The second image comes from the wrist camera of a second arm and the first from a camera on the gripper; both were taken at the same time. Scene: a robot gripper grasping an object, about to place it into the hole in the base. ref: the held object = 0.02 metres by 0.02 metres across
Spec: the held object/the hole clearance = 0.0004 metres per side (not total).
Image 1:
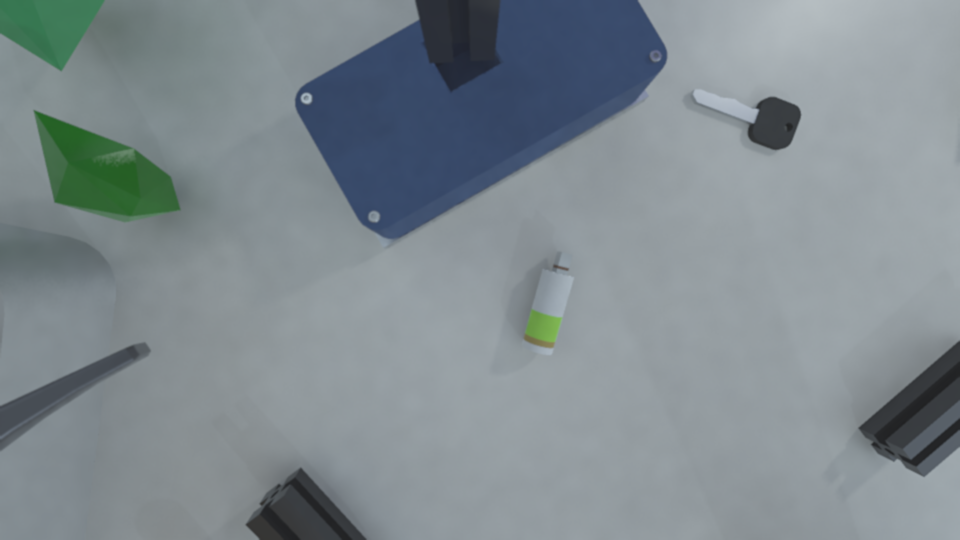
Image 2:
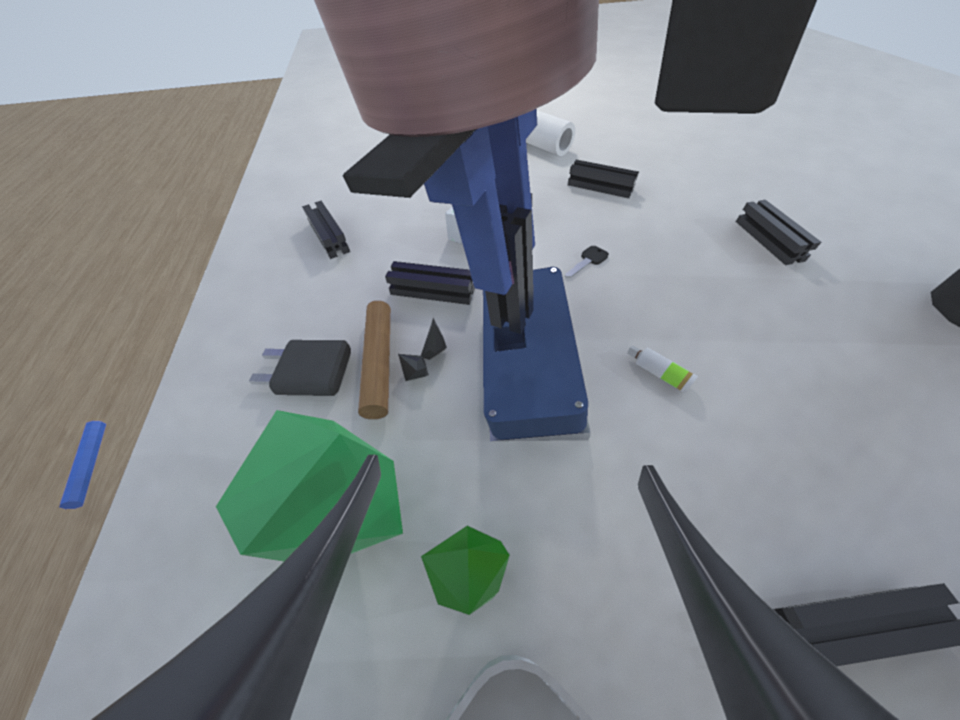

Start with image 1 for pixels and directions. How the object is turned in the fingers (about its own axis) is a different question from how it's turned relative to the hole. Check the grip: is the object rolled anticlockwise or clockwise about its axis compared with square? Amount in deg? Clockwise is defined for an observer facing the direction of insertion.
0°
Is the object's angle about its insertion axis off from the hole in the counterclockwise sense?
No.
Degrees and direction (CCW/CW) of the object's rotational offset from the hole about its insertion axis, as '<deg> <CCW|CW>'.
27 CW
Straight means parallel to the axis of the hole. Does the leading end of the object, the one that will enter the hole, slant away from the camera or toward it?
away
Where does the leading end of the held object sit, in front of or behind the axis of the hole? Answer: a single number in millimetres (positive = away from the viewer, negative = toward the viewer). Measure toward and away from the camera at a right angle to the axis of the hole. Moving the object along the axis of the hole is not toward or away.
-5
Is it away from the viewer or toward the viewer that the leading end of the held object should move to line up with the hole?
Away
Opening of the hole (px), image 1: (461, 51)
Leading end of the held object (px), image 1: (460, 28)
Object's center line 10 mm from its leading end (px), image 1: (458, 7)
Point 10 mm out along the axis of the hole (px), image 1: (460, 33)
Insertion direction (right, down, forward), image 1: [0.00, 0.03, 1.00]
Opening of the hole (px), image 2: (509, 337)
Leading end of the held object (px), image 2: (512, 317)
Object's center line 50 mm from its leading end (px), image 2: (506, 252)
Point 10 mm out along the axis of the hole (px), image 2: (507, 327)
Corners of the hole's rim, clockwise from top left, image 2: (493, 327), (523, 323), (526, 347), (494, 351)
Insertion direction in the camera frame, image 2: [0.20, 0.59, 0.78]
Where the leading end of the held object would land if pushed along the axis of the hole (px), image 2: (516, 338)
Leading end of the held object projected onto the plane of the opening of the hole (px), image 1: (462, 66)
